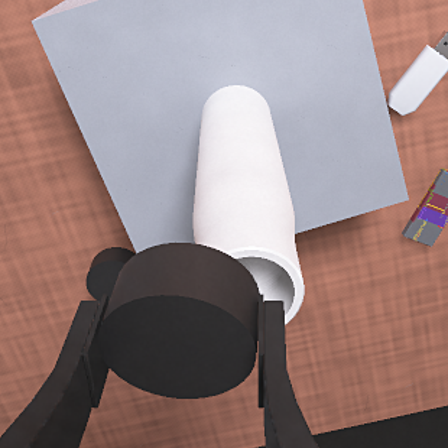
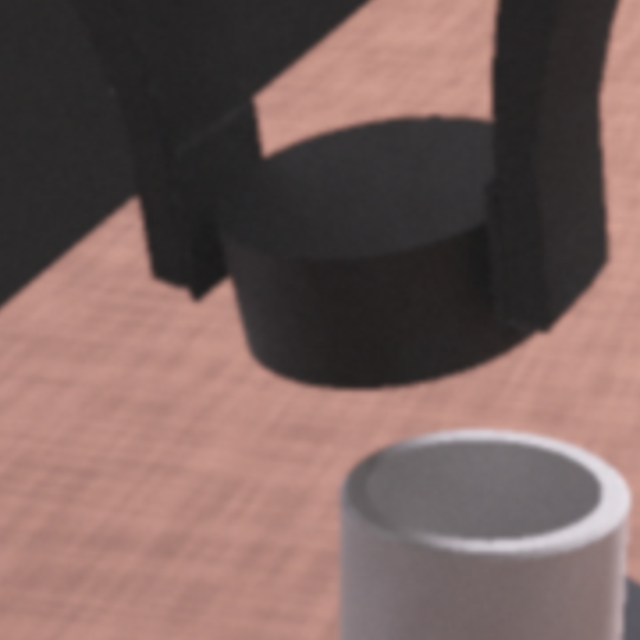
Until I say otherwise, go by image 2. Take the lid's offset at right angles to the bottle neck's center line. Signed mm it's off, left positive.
8 mm

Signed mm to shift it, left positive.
-8 mm

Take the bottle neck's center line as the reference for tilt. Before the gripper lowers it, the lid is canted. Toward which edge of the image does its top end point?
Left

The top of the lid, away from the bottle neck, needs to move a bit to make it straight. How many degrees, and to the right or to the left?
10° to the right

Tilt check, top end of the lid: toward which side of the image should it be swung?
Right

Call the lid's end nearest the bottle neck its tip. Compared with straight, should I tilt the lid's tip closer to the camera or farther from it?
Closer to the camera.

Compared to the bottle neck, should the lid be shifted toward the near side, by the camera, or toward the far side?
Toward the near side, 15 mm.
